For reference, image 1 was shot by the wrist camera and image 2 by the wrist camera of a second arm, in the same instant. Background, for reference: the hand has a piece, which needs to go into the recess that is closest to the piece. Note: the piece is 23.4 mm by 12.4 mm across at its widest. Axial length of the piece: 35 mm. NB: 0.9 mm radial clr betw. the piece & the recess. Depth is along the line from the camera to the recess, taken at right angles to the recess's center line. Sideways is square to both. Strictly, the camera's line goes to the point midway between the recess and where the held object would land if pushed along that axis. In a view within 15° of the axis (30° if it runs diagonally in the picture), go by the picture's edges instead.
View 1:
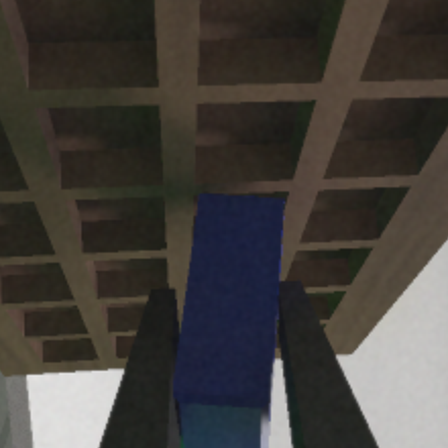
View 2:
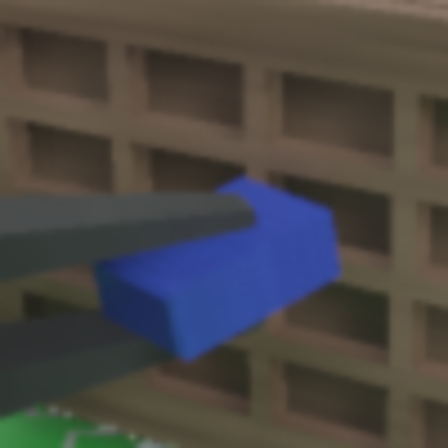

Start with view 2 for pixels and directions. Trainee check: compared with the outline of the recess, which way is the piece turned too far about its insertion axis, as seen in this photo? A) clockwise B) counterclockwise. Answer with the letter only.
B

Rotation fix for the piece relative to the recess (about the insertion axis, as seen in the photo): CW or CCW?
CW

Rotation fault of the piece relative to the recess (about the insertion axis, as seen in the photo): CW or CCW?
CCW

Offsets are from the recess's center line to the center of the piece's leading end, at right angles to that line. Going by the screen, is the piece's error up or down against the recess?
The error is up on the screen.

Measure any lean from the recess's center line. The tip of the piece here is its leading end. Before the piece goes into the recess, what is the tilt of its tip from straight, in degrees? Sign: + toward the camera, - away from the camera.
+21°

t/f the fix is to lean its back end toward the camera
true

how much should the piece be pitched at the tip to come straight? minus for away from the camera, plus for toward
-21°

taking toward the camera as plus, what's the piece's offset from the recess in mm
-3 mm

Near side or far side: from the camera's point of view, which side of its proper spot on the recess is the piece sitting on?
Far side
